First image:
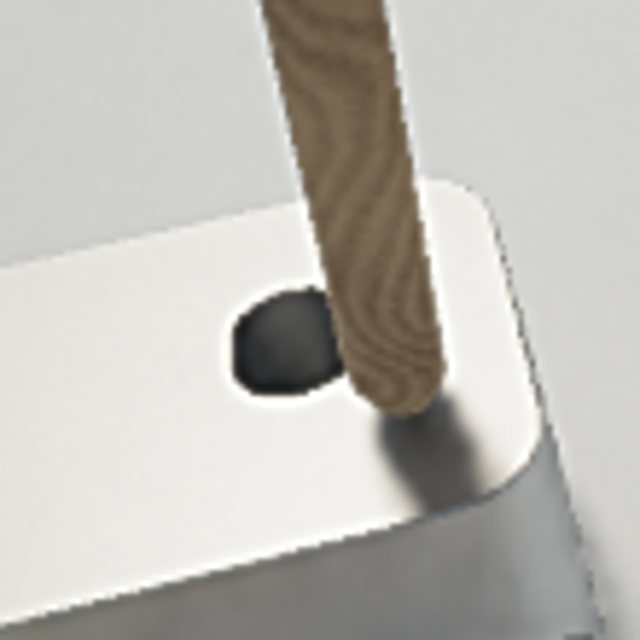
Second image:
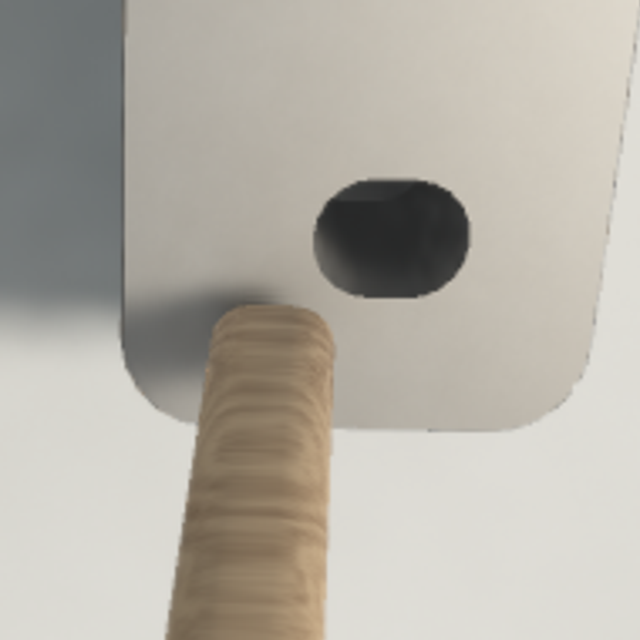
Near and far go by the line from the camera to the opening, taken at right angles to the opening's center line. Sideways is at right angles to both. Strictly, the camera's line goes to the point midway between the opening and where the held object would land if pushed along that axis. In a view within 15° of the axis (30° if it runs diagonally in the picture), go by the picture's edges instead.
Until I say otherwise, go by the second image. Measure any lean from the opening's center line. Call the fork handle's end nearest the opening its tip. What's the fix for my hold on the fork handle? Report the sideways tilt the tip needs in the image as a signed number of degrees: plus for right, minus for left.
-6°

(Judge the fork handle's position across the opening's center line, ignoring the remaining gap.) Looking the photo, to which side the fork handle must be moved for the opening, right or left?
Right

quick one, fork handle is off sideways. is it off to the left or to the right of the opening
to the left

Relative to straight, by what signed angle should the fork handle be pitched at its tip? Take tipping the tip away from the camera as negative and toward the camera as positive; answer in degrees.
-4°

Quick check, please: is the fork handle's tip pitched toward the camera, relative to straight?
Yes

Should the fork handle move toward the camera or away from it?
toward
